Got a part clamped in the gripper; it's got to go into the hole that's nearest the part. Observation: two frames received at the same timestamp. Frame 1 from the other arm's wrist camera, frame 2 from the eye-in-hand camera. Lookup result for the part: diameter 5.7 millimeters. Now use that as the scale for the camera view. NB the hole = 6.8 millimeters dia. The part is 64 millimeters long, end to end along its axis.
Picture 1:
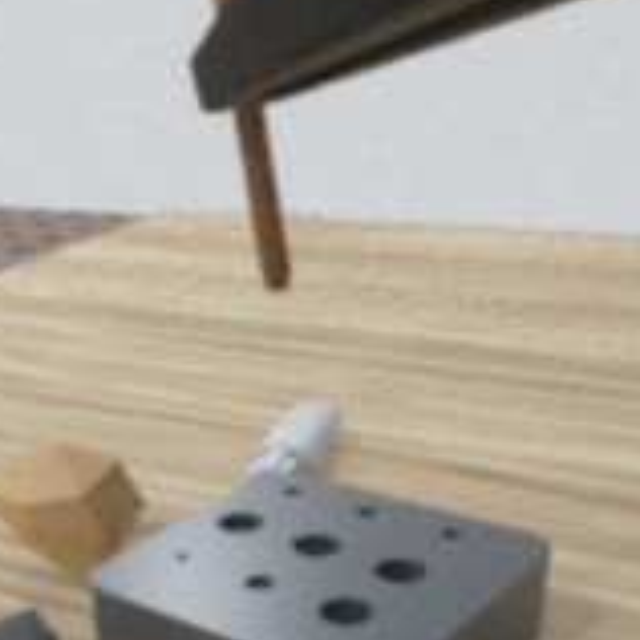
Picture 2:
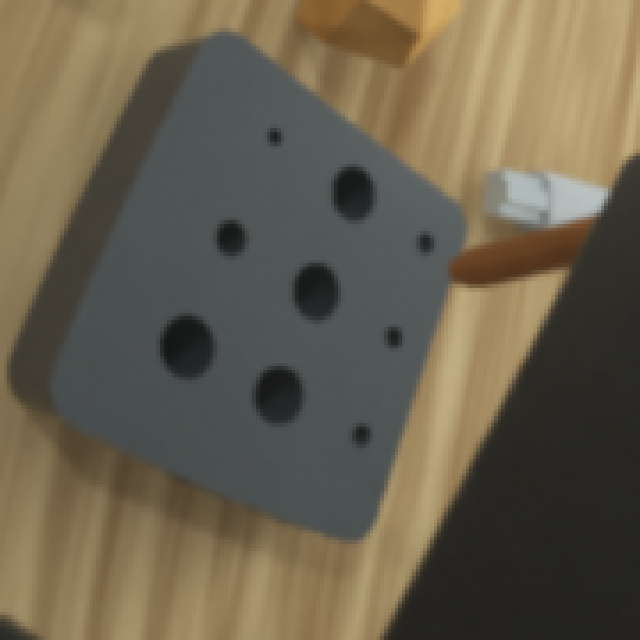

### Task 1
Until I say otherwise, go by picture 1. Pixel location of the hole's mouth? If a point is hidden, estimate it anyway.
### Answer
(259, 582)

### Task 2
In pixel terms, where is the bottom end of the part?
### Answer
(279, 290)

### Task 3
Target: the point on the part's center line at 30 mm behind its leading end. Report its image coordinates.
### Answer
(250, 123)

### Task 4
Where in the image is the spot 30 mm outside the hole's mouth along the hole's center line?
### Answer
(257, 455)

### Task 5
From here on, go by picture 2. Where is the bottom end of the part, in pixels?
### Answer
(458, 272)

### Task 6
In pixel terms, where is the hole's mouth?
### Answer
(231, 238)

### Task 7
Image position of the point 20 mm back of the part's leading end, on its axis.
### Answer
(573, 243)

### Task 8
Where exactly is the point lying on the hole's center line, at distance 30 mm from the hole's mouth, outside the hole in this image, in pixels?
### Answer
(327, 237)

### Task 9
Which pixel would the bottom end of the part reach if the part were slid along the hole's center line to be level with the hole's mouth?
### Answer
(209, 268)

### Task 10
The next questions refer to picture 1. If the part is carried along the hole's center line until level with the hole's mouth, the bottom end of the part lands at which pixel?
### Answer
(280, 594)

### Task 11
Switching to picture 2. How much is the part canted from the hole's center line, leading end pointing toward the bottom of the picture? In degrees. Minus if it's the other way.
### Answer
+10

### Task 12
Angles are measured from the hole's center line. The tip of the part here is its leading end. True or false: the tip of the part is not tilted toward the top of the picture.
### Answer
True

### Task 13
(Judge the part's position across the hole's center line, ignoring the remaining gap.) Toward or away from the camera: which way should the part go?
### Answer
Away from the camera

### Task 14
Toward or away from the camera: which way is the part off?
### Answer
Toward the camera

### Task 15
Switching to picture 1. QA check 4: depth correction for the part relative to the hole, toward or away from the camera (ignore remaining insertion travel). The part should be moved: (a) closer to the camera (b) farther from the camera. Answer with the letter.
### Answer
b

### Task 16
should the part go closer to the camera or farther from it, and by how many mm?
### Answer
farther from the camera, 5.6 mm
